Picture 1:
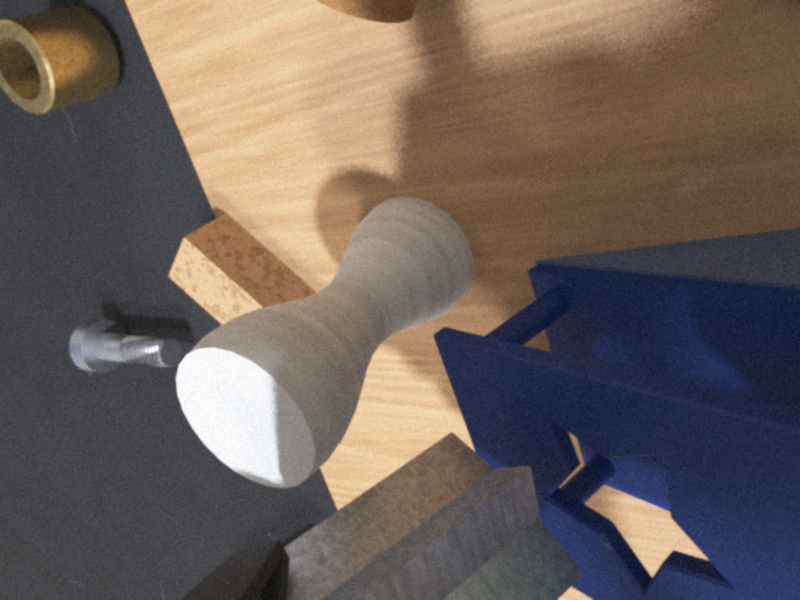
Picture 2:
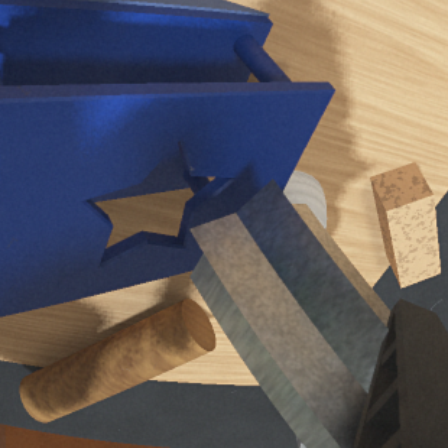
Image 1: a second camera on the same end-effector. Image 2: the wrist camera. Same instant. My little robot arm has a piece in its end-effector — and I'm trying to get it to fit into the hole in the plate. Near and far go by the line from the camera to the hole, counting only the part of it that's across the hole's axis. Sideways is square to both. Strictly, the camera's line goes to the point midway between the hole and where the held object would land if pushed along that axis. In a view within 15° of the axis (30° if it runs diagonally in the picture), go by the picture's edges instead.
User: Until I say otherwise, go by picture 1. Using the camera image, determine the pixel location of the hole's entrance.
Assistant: (618, 510)
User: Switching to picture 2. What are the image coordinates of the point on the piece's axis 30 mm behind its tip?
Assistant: (340, 365)
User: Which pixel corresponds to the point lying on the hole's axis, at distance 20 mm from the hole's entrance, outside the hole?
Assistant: (214, 299)
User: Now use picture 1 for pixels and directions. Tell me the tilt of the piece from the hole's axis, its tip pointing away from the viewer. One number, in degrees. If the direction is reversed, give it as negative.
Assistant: 3
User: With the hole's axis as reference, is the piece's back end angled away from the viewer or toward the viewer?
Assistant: Toward
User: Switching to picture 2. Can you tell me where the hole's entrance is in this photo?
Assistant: (158, 210)
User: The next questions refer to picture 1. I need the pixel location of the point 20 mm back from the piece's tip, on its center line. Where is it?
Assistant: (403, 595)
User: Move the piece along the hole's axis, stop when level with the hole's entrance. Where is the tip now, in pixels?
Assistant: (544, 477)
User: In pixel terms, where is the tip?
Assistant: (506, 511)
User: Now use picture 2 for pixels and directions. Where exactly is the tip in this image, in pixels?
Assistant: (244, 230)
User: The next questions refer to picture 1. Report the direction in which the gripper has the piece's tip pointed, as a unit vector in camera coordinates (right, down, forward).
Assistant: [0.77, -0.42, 0.48]
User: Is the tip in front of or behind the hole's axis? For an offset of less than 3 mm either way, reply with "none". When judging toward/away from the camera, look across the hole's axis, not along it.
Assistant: Behind
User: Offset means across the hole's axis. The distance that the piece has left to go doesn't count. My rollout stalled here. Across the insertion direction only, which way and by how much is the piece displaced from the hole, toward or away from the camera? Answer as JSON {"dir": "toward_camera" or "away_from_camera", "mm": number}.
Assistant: {"dir": "away_from_camera", "mm": 9.5}
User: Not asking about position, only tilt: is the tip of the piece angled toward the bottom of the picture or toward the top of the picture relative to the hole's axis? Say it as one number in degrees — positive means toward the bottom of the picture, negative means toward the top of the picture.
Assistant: 2
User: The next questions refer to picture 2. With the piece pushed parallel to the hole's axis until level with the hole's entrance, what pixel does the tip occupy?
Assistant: (221, 198)
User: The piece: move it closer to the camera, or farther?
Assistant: Closer
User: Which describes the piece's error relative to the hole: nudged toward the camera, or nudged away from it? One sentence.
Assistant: It's nudged away from the camera.
